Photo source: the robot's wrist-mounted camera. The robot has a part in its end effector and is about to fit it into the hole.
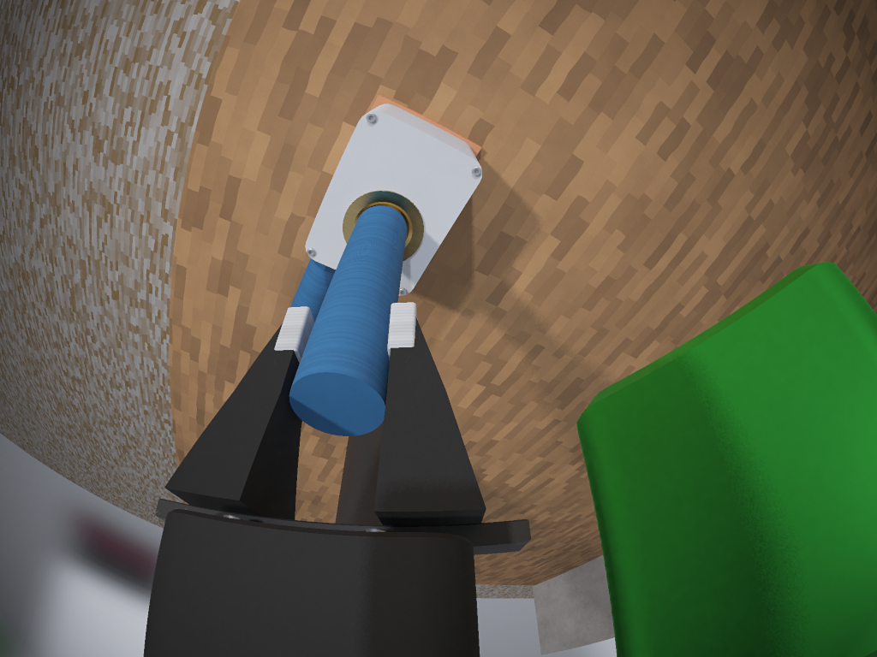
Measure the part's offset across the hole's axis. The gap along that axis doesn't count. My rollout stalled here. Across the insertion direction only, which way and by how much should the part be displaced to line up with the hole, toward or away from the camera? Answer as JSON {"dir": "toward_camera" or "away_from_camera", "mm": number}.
{"dir": "away_from_camera", "mm": 3.5}

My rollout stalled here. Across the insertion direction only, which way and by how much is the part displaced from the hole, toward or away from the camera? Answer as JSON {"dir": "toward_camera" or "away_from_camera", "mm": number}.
{"dir": "toward_camera", "mm": 3.5}
